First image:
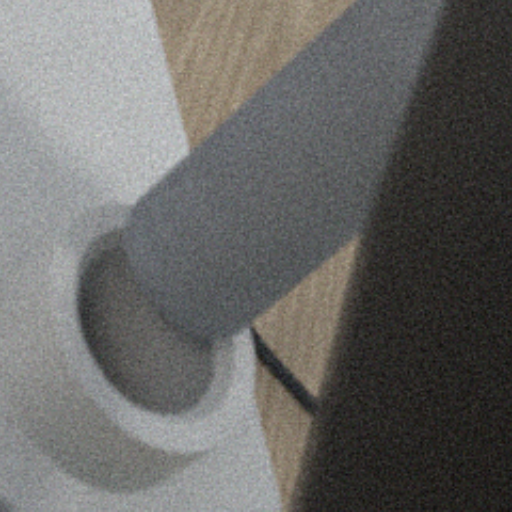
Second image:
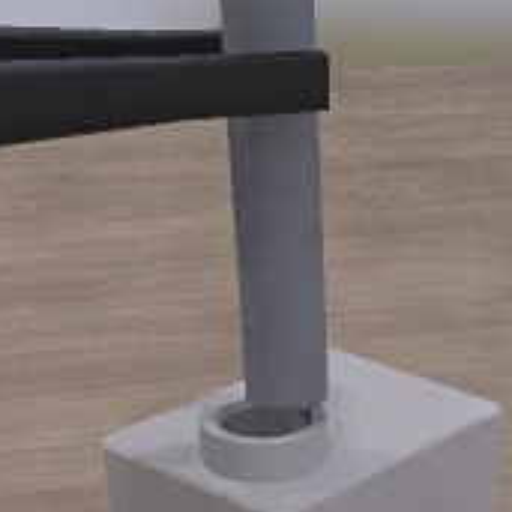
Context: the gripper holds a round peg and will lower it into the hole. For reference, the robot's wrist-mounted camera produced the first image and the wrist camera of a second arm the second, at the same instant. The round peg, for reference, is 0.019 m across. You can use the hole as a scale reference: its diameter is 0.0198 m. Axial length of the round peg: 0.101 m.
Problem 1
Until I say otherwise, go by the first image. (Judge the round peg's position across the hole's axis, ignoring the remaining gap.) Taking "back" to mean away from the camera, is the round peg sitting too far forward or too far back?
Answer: too far back
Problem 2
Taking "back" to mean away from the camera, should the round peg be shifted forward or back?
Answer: forward
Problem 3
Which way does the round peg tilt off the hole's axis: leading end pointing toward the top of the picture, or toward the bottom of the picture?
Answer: down
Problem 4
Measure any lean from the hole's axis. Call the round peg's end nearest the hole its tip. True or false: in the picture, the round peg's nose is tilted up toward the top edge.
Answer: False
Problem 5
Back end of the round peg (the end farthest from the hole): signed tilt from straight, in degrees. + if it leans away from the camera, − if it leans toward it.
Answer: -2°
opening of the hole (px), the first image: x=158, y=321
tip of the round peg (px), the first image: x=185, y=268
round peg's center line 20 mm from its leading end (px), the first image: x=297, y=171
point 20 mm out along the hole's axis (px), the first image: x=282, y=231
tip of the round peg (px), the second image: x=287, y=402
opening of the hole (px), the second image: x=263, y=417
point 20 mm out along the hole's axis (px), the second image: x=259, y=332
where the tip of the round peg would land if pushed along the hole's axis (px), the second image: x=287, y=414
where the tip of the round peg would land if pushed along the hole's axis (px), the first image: x=167, y=281
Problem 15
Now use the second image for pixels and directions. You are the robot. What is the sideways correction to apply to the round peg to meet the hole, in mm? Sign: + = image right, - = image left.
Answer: -6 mm
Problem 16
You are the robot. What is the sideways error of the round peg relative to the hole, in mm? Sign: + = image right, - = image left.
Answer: +6 mm
